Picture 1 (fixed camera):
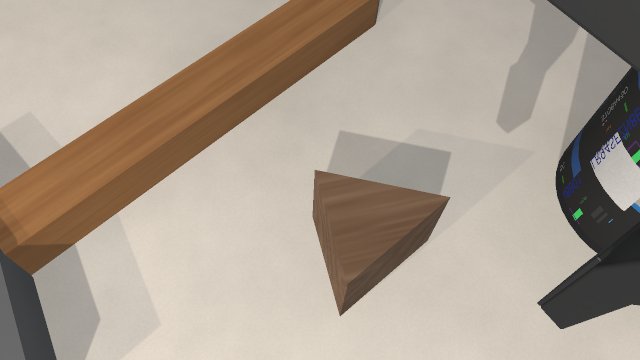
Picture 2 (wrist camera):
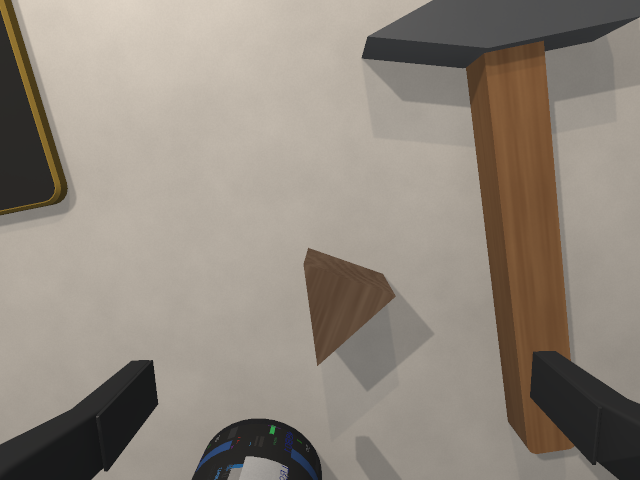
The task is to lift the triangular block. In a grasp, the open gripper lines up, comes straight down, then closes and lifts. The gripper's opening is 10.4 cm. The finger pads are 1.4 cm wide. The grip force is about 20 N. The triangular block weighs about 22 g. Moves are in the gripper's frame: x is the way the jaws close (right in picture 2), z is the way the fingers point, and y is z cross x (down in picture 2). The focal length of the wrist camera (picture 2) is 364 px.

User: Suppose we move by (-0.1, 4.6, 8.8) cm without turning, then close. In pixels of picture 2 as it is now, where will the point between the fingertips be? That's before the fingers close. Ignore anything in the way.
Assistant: (336, 368)

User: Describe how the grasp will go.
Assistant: The fingers miss it, and close on air.
